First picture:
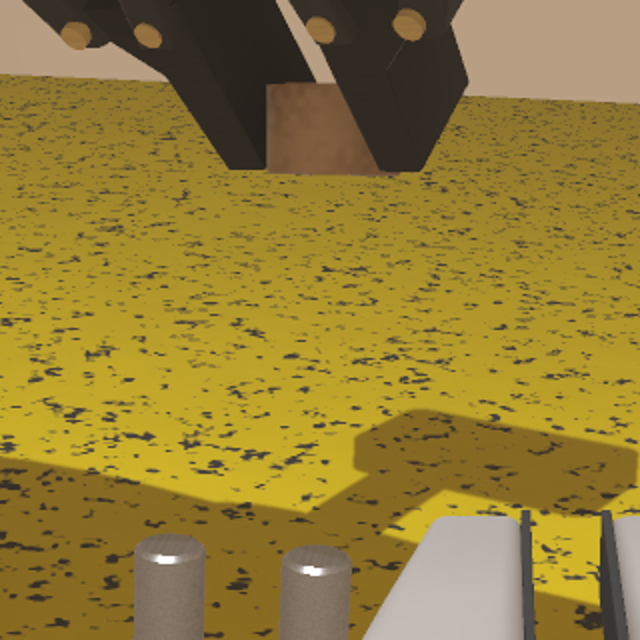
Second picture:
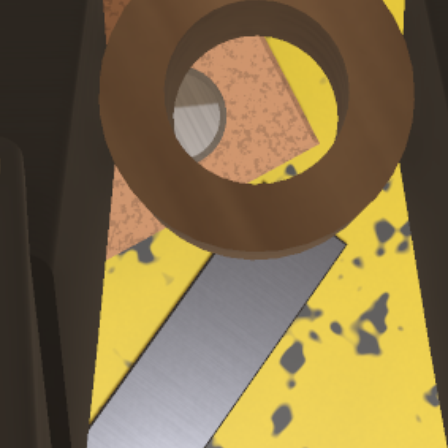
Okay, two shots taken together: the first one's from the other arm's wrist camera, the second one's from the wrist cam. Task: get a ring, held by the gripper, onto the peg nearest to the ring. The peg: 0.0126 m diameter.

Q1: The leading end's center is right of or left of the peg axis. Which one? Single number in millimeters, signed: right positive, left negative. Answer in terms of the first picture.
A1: -0.1

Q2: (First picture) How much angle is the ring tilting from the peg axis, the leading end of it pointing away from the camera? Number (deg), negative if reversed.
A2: -10.6

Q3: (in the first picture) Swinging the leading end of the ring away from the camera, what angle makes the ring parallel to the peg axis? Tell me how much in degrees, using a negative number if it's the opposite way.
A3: 10.6

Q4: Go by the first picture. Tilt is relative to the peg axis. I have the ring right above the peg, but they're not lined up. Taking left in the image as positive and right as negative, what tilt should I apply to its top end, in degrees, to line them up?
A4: -2.3°

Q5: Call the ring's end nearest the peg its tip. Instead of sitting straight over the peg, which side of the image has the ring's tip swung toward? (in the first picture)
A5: Right
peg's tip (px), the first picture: (317, 556)
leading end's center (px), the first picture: (334, 174)
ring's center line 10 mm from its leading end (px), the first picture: (334, 113)
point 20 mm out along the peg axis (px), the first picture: (321, 450)
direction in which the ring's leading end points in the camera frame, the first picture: [-0.02, 0.99, 0.13]
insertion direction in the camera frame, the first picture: [-0.07, 0.95, 0.31]
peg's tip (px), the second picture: (177, 116)
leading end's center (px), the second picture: (255, 116)
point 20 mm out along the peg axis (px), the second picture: (193, 116)
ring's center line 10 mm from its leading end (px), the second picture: (256, 99)
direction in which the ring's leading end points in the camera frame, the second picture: [0.00, 0.26, 0.97]
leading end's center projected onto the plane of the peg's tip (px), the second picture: (176, 116)
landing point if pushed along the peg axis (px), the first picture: (316, 556)

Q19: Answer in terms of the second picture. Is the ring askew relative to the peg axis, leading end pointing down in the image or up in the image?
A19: down

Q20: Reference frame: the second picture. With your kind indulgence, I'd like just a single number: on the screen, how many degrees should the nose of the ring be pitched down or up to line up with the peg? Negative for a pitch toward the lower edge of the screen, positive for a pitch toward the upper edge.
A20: +7.5°
